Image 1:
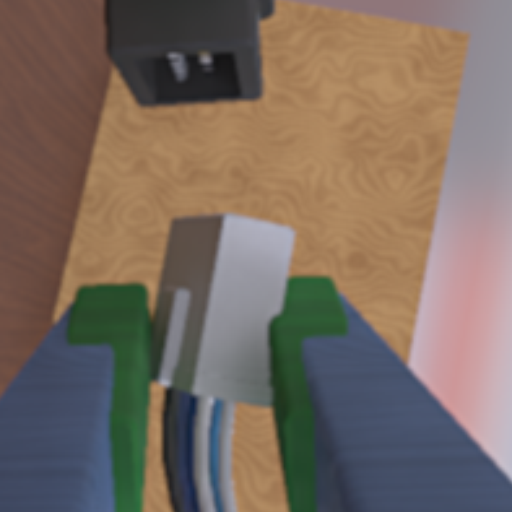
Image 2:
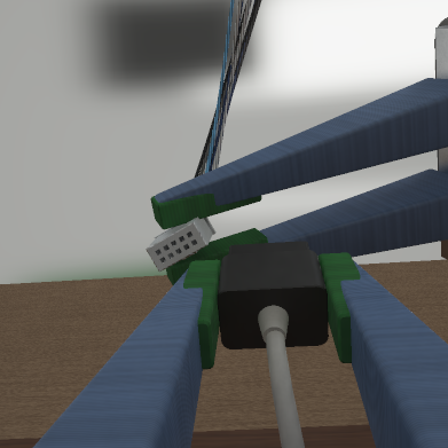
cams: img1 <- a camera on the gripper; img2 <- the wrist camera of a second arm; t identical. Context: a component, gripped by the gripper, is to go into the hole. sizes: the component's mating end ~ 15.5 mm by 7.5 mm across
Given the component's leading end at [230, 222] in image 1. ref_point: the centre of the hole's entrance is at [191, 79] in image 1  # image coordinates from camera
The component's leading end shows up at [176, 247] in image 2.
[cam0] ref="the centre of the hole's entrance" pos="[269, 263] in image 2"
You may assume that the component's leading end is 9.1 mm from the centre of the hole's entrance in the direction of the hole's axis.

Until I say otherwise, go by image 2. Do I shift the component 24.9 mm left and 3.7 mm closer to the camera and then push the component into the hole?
No. That move goes the wrong way. Tilt the component's tail end 2.6° left and 13.3° closer to the camera, pivoting on its leading end. Roll it 26.0° counterclockwise, as seen from its tail end. Move the component 24.9 mm right and 3.7 mm closer to the camera. Then slide it straight in.
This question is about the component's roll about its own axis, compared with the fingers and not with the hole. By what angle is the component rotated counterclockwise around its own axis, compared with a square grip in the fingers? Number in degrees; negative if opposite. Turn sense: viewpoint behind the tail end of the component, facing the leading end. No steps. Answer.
-21.8
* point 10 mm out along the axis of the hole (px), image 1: [197, 197]
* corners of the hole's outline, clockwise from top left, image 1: [132, 58], [234, 51], [242, 97], [155, 103]
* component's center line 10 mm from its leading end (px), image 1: [212, 318]
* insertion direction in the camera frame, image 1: [-0.03, -0.98, 0.21]
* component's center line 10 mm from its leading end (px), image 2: [182, 239]
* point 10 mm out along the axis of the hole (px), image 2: [268, 245]
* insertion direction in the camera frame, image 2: [-0.04, 0.32, -0.95]
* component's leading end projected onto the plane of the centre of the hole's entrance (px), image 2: [171, 263]
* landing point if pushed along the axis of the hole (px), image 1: [225, 135]
